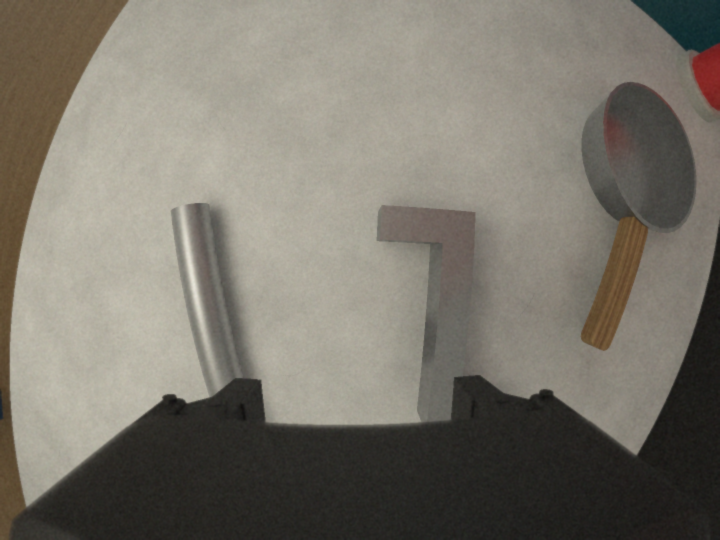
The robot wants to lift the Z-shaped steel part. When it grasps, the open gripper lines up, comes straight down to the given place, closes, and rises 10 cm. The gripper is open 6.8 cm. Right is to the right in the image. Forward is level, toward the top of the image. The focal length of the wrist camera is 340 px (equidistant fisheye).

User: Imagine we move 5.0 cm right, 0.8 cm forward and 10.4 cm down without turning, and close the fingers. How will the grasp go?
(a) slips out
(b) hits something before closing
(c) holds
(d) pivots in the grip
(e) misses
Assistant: c
